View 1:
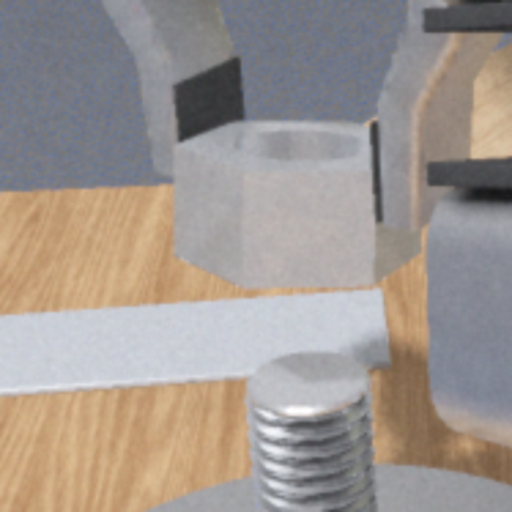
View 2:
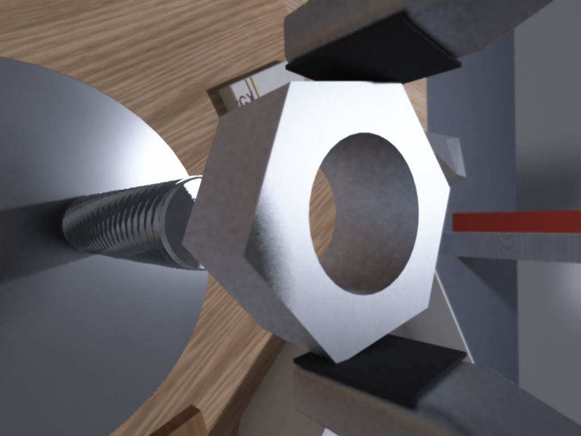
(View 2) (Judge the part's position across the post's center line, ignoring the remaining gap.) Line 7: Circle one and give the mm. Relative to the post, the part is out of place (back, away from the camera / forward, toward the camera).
Back, away from the camera, 1.9 mm

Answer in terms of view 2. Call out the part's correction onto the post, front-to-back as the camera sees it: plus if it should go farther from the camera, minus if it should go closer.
-1.9 mm

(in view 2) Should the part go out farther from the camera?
No

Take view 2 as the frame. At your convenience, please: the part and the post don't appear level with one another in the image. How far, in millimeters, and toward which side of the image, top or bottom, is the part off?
Toward the top, 1.7 mm

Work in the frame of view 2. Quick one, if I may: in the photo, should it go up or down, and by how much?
Down, 1.7 mm

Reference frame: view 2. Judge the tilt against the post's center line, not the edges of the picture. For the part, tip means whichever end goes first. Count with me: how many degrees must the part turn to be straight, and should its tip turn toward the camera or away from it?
9 degrees, toward the camera.

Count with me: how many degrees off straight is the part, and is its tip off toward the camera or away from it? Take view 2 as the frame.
9 degrees, away from the camera.
